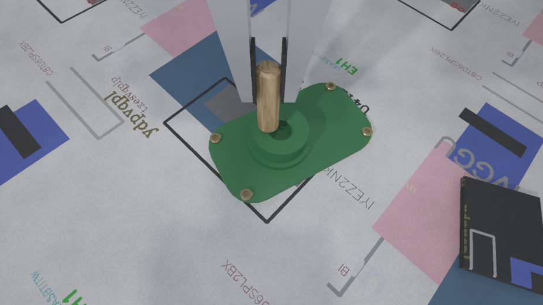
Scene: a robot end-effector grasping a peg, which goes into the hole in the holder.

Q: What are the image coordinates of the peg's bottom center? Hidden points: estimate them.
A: [268, 125]
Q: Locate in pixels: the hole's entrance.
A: [280, 128]
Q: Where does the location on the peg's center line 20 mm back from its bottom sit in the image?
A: [268, 92]
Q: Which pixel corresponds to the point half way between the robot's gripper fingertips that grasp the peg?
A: [268, 95]
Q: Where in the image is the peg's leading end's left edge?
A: [260, 124]
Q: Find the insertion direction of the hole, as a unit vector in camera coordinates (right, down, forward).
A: [-0.04, 0.47, 0.88]
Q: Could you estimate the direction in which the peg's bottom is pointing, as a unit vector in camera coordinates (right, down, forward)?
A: [0.00, 0.57, 0.82]
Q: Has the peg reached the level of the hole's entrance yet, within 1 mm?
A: yes
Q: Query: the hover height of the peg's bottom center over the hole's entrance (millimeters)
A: 0.6
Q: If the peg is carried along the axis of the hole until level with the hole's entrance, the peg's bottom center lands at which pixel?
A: [268, 126]
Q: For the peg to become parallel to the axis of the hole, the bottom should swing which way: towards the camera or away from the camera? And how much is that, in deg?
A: 6.3° away
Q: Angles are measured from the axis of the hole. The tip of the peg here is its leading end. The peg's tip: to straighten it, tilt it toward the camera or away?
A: Away, by 6.3°.
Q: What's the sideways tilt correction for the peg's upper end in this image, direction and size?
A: Right, 3.2°
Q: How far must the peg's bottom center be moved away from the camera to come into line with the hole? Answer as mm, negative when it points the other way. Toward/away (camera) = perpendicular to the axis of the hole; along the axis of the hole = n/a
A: -0.3
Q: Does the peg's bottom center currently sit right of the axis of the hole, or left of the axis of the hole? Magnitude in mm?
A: 5.2 mm left
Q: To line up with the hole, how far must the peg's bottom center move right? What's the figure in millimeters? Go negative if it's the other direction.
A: +5.2
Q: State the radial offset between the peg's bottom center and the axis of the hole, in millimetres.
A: 5.2
